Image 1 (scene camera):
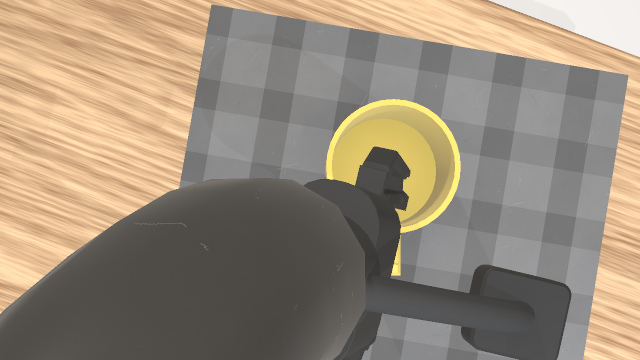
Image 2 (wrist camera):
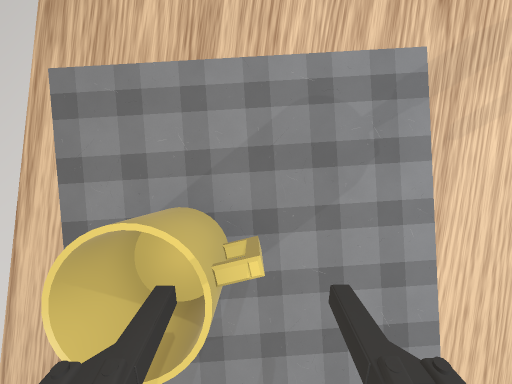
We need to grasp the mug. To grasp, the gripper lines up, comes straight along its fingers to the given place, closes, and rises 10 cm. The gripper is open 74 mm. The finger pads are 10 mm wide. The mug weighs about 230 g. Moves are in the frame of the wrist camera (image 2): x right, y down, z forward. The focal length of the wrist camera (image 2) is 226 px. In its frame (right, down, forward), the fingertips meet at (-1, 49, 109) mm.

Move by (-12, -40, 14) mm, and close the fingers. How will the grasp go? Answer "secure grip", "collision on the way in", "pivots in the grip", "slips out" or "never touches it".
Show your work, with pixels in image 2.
Open fingertips: (163, 210) and (298, 209)
Their height above the table: 74 mm
Way in: a finger hits the mug at (153, 228).
Answer: collision on the way in

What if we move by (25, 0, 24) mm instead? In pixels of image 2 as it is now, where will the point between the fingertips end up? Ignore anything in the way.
(296, 275)

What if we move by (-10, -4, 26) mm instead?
(237, 267)
